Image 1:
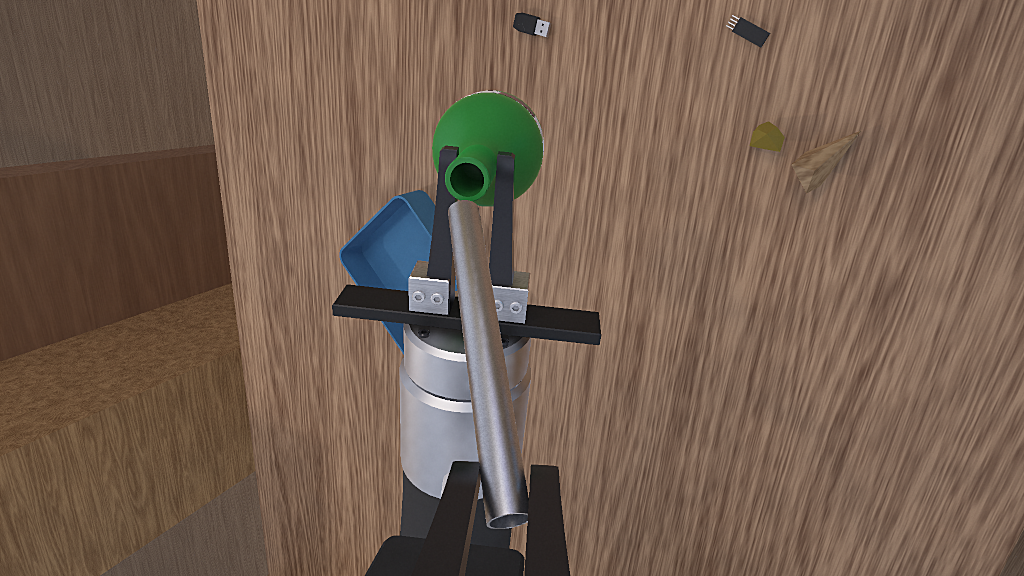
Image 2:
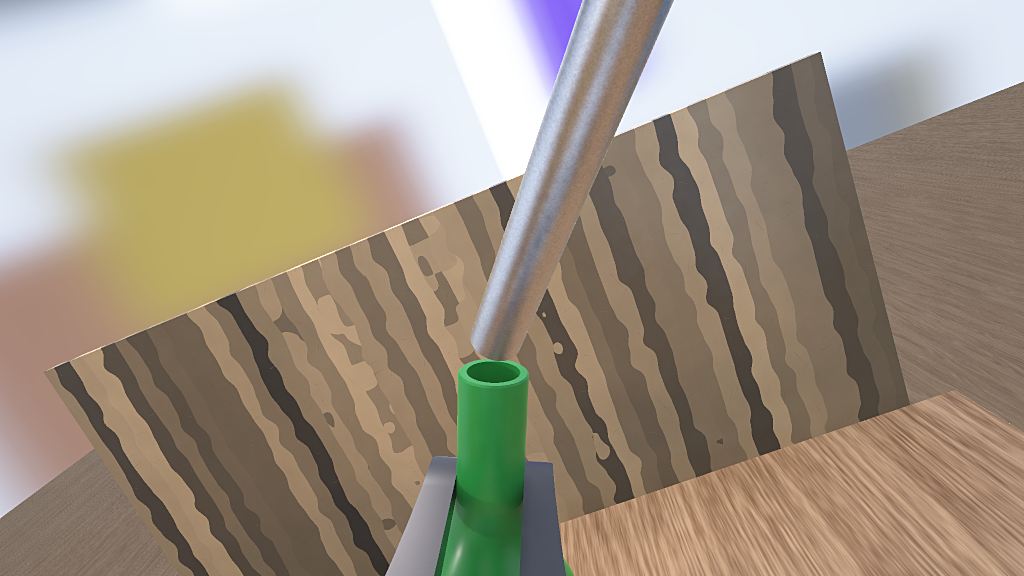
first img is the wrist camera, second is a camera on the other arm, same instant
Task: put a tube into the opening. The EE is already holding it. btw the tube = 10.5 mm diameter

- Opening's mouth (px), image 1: (467, 179)
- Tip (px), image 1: (463, 211)
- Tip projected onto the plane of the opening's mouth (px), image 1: (467, 204)
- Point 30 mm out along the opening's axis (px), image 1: (453, 199)

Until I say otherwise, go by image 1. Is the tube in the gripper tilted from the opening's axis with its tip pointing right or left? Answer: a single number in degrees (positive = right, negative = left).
-12

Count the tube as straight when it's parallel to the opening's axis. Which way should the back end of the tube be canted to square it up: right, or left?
It should be canted left.
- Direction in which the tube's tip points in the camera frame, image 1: [-0.16, -0.77, 0.61]

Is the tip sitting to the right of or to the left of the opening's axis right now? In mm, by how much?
0.0 mm
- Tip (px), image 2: (495, 340)
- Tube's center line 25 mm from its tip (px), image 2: (530, 249)
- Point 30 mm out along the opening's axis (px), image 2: (497, 237)
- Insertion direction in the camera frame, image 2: [-0.04, 0.96, 0.26]

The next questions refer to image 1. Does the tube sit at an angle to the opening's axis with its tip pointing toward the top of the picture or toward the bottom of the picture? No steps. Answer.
Up

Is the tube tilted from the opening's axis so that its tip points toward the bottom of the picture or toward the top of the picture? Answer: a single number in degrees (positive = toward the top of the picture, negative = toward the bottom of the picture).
29
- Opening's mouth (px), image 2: (493, 371)

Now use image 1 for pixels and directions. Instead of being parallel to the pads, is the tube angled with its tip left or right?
Left
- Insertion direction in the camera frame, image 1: [0.05, -0.37, 0.93]
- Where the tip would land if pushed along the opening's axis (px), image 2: (494, 388)

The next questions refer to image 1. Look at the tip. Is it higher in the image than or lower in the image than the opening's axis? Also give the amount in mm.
Lower, 8.6 mm

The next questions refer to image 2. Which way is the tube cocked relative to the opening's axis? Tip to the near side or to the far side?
Far side

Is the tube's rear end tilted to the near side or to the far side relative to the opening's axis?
Near side
